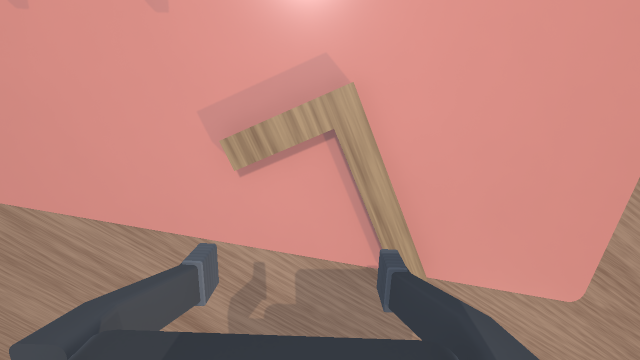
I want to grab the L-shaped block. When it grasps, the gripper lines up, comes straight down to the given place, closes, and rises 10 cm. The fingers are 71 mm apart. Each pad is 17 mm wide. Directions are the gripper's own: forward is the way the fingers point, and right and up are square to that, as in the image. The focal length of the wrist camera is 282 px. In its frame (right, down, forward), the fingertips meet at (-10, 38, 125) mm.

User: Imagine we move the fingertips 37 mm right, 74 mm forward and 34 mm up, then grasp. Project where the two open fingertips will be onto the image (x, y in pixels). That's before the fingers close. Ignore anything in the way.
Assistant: (310, 162) and (416, 165)

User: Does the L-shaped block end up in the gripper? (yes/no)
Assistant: yes

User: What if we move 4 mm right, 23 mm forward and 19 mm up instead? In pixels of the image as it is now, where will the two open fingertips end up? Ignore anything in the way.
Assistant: (240, 206) and (379, 211)

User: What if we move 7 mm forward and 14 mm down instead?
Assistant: (224, 281) and (373, 286)

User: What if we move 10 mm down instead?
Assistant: (219, 282) and (376, 288)

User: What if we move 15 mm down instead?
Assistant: (220, 292) and (375, 297)

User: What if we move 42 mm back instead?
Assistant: (167, 337) and (403, 345)

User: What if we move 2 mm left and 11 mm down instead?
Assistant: (216, 285) and (372, 291)

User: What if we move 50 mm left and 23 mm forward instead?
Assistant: (138, 237) and (273, 242)
